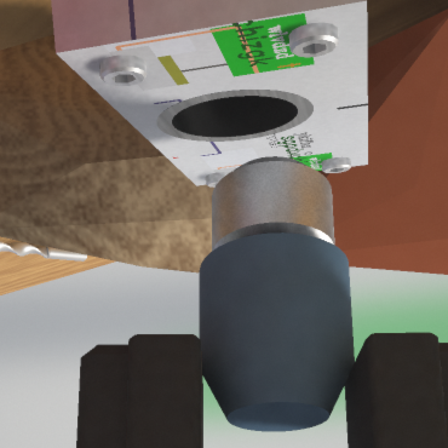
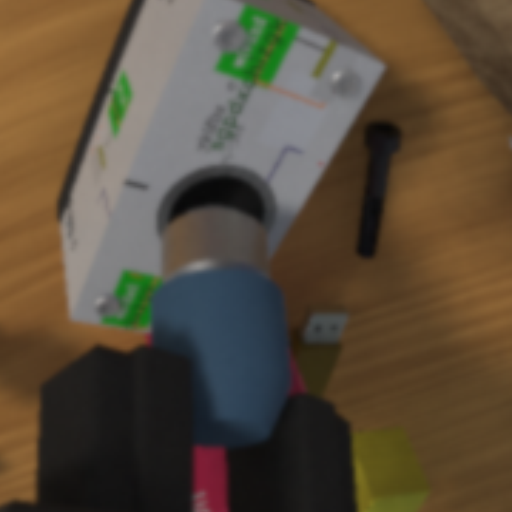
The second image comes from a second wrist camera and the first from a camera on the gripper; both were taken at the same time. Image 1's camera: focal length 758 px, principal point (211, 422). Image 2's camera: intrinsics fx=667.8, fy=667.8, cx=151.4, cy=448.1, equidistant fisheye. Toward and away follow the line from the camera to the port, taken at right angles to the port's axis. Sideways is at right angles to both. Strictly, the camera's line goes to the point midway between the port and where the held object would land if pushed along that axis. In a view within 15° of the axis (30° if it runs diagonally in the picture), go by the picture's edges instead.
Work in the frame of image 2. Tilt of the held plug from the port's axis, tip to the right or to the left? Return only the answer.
right
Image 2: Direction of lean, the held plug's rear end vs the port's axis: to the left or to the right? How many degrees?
left, 14.6°
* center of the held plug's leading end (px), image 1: (271, 182)
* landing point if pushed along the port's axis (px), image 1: (266, 119)
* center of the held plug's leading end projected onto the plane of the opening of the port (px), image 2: (202, 199)
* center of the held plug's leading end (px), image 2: (213, 227)
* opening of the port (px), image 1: (234, 117)
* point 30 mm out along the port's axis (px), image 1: (249, 335)
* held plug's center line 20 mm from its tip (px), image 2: (219, 338)
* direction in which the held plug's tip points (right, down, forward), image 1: [0.00, -0.96, 0.28]
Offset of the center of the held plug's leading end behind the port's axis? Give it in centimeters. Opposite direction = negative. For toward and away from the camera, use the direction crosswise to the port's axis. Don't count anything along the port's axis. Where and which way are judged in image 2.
-0.47
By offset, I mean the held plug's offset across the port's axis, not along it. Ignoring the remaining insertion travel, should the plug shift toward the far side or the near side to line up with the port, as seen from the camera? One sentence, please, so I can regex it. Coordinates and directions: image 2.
It should shift toward the far side.
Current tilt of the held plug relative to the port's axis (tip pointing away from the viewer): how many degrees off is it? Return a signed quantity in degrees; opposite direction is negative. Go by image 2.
-15.9
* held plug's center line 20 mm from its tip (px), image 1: (274, 312)
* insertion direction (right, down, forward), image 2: [-0.15, -0.80, 0.58]
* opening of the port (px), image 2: (217, 217)
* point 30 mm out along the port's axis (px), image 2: (263, 334)
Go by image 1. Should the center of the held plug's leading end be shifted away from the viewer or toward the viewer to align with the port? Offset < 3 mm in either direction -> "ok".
ok
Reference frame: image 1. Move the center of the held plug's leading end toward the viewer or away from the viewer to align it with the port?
toward
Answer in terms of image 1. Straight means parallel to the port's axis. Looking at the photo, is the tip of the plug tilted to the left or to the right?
To the right.
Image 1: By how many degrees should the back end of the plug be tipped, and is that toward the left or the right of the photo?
2.2°, toward the right.
